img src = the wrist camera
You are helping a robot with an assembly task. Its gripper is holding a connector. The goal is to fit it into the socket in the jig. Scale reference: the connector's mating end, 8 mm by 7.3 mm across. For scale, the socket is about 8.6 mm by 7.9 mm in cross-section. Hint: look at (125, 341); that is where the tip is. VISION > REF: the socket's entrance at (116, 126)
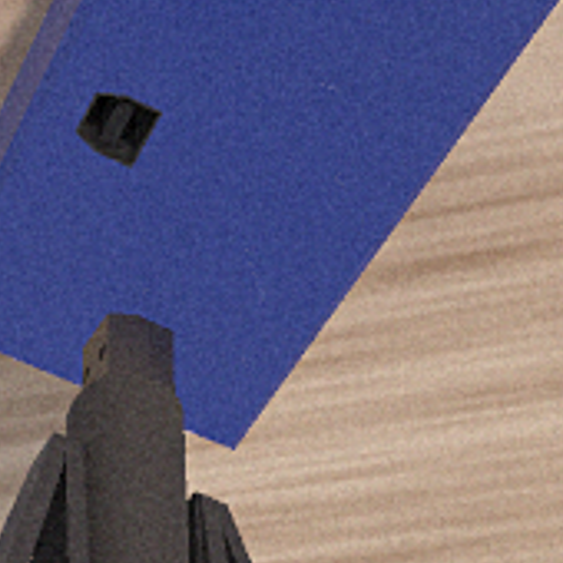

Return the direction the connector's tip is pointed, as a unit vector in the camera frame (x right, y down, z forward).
[-0.01, -0.68, 0.73]
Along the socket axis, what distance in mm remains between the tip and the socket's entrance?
42.2 mm
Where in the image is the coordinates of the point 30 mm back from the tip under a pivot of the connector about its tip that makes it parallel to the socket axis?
(95, 539)
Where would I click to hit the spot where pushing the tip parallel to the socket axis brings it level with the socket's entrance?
(156, 135)
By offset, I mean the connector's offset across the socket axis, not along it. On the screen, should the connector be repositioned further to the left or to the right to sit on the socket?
It should be repositioned further to the left.
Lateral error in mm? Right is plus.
5.2 mm
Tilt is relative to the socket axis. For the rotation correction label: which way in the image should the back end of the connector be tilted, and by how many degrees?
Left, 5°
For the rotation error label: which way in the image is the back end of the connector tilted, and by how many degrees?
Right, 5°
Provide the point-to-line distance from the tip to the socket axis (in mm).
5.2 mm
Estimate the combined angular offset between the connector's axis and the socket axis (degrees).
5°
